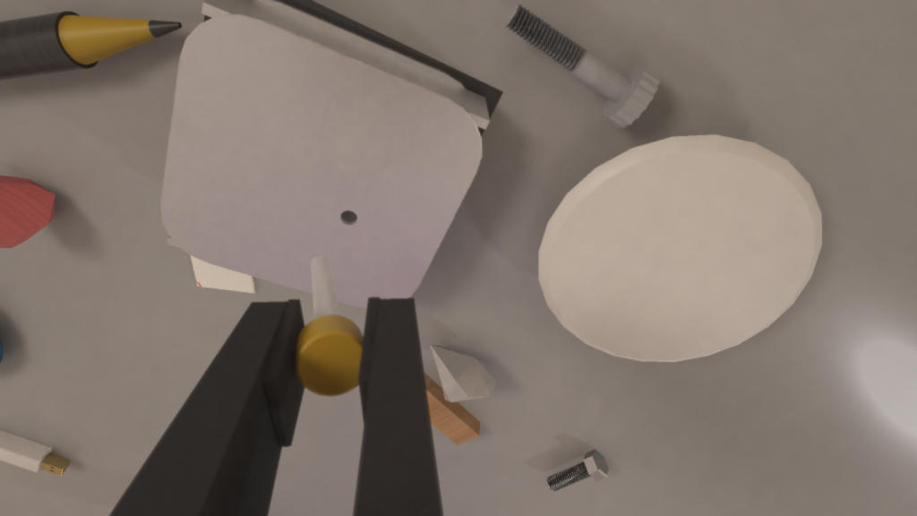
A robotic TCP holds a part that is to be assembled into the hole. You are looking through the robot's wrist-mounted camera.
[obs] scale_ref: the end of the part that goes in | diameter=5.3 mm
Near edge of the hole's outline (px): (350, 210)
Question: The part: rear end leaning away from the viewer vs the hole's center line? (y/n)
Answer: No
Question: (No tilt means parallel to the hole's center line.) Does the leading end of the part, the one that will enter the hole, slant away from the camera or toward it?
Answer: away
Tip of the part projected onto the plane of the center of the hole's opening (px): (333, 217)
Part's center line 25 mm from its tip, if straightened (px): (303, 322)
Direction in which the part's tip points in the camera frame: [-0.27, -0.24, 0.93]
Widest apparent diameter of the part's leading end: 18 px
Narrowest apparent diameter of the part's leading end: 17 px
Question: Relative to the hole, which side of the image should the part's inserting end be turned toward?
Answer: Right
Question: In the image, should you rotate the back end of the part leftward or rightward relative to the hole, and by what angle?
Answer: Leftward, 6°
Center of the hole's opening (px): (348, 217)
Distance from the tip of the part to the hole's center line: 0.5 cm
